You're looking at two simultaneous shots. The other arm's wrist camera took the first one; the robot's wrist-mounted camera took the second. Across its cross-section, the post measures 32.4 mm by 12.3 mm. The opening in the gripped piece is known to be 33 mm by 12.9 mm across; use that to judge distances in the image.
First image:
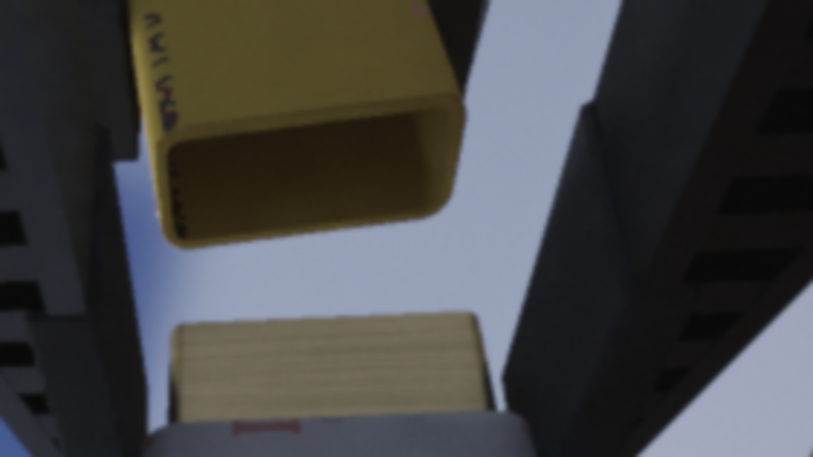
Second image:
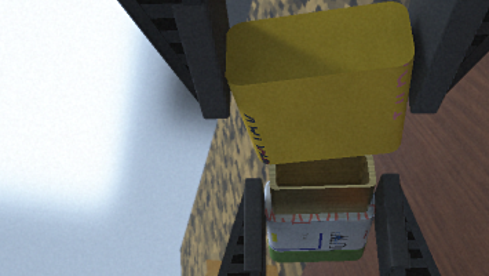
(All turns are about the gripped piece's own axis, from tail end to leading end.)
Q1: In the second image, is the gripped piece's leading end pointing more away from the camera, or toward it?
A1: Away
